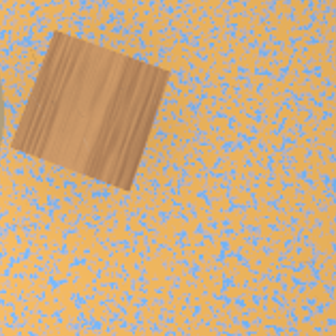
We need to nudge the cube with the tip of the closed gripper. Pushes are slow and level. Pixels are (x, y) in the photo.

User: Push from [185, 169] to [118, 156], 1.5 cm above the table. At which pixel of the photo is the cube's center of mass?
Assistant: [91, 111]

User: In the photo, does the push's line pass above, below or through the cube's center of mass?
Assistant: Below it

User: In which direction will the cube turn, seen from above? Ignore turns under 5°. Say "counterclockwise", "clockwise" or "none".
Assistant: clockwise
